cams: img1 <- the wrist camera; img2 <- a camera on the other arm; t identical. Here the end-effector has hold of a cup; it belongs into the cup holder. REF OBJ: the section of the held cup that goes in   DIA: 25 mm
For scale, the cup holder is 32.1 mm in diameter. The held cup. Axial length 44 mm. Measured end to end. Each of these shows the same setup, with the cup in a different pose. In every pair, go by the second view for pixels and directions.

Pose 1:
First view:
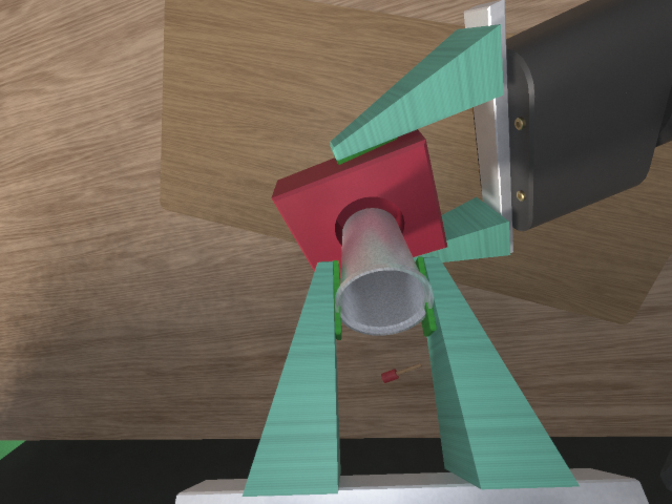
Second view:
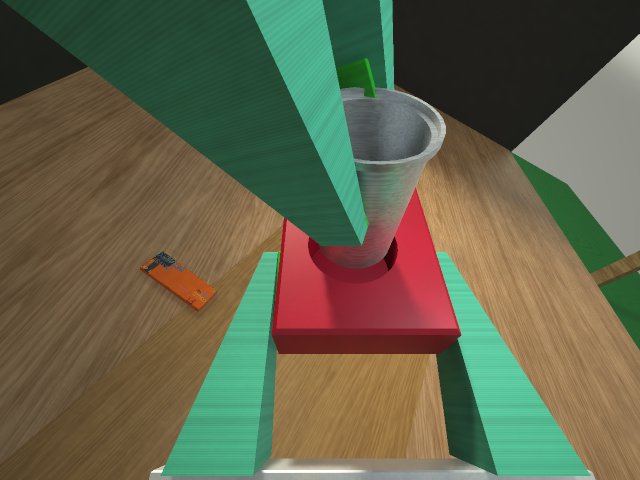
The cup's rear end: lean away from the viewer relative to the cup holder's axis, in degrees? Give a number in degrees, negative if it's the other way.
0

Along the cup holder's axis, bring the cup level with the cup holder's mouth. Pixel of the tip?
(352, 244)

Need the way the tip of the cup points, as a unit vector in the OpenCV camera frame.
[0.00, 0.62, 0.79]

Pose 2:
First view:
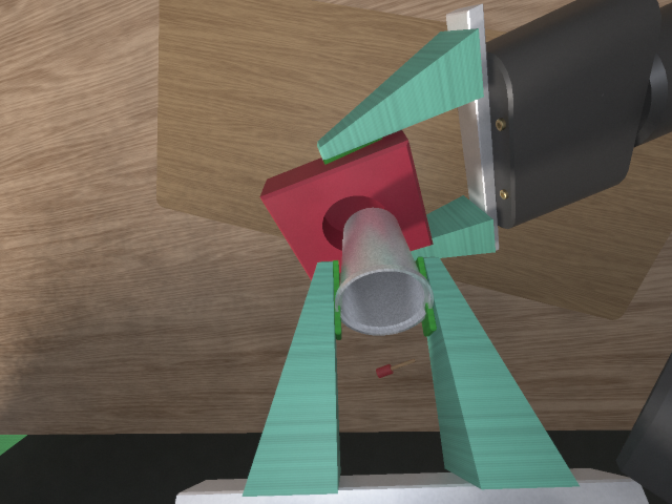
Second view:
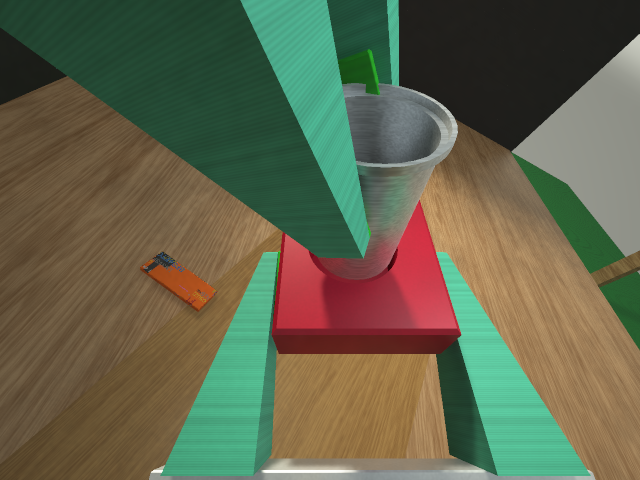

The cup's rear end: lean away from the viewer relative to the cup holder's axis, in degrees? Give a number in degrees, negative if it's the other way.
+1

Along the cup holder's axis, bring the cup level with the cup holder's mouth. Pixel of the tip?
(351, 258)

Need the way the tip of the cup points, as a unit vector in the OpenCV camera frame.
[0.00, 0.62, 0.78]

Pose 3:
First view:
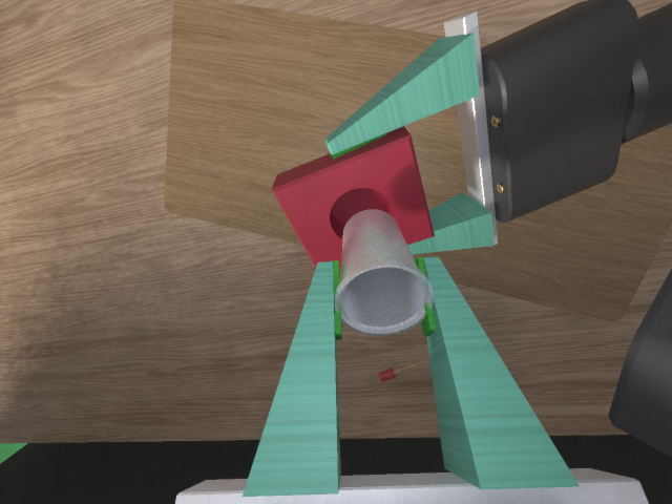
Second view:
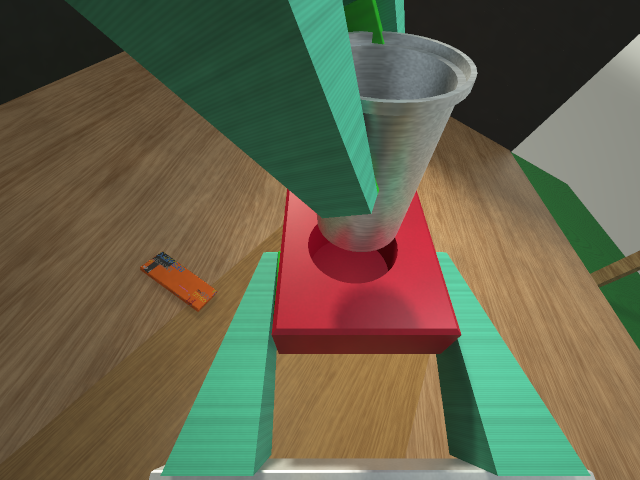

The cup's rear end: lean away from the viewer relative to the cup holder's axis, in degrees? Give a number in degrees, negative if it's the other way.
0

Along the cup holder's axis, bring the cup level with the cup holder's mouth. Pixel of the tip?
(352, 250)

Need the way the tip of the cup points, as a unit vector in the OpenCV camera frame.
[-0.01, 0.62, 0.79]

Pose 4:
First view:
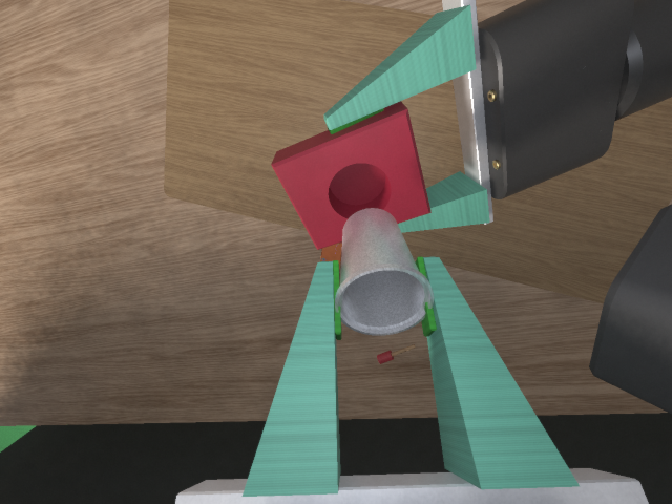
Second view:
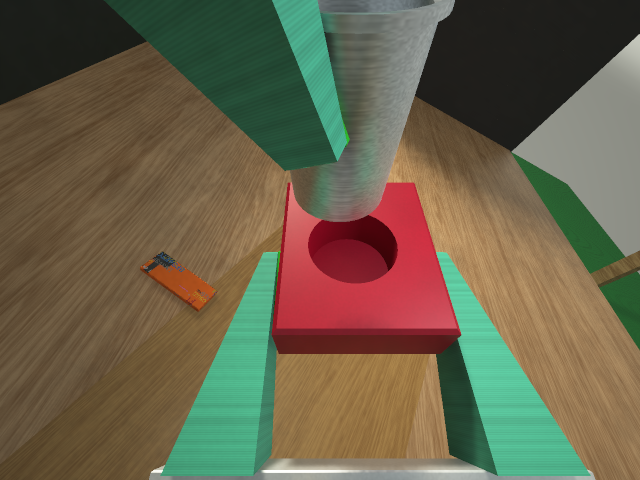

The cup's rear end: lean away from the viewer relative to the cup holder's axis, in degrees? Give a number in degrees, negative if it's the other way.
0

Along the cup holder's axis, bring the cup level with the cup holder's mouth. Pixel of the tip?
(334, 245)

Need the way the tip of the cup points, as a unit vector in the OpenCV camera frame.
[0.00, 0.62, 0.79]

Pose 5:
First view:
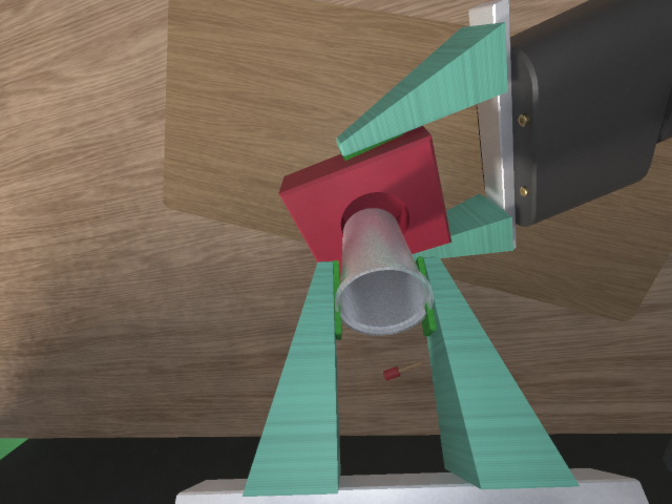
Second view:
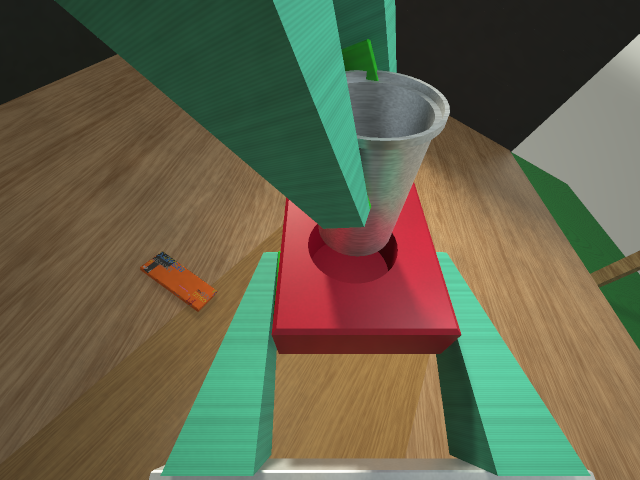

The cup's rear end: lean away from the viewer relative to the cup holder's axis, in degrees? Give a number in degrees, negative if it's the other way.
0

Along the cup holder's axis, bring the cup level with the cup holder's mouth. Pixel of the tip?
(352, 238)

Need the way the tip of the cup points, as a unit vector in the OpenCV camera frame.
[-0.01, 0.62, 0.78]
